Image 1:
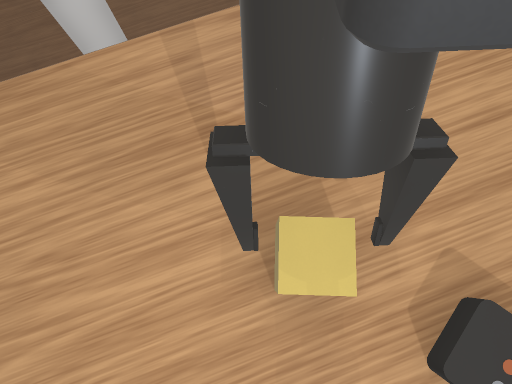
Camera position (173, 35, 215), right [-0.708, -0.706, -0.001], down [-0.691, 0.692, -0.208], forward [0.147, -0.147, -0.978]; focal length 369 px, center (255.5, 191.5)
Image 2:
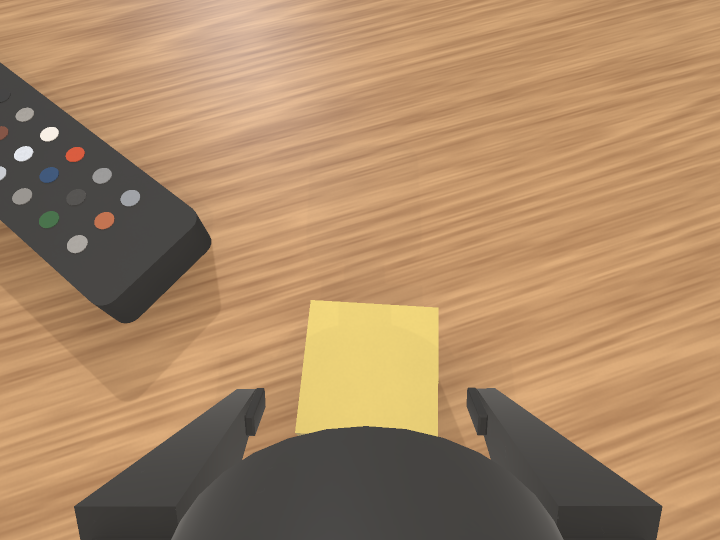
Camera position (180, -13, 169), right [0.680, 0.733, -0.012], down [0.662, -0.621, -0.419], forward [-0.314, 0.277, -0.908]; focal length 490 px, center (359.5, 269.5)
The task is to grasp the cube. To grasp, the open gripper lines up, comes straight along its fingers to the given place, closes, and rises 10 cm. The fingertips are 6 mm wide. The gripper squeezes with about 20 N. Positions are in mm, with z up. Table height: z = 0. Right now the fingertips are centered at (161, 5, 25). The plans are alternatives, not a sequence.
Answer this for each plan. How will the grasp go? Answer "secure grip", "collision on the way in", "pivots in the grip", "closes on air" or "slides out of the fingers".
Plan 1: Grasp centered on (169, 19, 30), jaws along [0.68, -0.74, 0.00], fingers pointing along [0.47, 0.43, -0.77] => secure grip
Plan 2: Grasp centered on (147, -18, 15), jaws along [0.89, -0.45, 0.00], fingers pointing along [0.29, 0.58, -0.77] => closes on air
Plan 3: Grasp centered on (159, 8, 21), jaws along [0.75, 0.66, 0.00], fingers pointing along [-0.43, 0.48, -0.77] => secure grip
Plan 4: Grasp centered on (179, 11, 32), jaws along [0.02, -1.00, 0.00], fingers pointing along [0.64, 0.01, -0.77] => slides out of the fingers
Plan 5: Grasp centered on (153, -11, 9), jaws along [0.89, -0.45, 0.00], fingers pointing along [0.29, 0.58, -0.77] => slides out of the fingers
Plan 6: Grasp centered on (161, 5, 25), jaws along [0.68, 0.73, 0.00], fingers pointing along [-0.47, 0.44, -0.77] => secure grip
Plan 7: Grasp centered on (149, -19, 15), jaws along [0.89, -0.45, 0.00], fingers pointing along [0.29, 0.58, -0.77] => closes on air
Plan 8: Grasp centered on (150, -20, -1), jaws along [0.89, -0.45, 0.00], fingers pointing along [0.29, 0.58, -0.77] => collision on the way in
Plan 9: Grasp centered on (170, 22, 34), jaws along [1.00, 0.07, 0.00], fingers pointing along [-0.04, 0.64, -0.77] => collision on the way in
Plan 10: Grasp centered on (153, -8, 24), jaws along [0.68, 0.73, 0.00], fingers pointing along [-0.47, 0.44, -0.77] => collision on the way in
